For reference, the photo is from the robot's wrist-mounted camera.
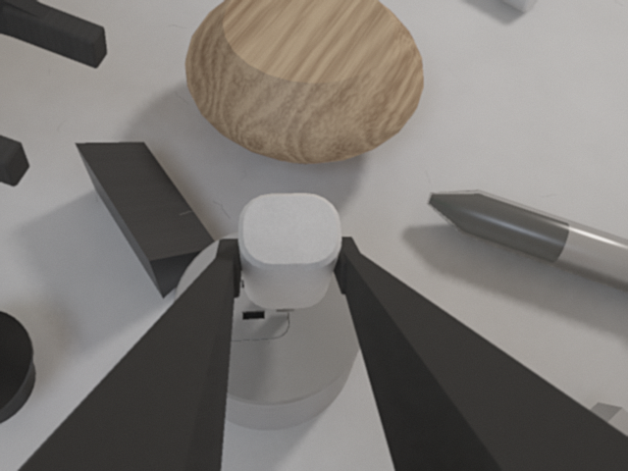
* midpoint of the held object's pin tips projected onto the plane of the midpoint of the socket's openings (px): (284, 296)
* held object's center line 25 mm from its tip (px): (286, 269)
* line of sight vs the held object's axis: 18°
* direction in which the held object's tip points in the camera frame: [-0.08, 0.42, 0.91]
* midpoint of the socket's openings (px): (253, 298)
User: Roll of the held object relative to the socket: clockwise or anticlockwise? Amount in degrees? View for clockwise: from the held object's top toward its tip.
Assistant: 1° clockwise
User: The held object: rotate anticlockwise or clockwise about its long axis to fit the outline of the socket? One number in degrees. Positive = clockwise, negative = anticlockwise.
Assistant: -1
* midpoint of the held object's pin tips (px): (284, 293)
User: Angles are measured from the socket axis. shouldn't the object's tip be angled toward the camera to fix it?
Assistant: yes
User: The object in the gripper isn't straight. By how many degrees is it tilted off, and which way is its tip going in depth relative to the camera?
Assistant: 8°, tip away from the camera
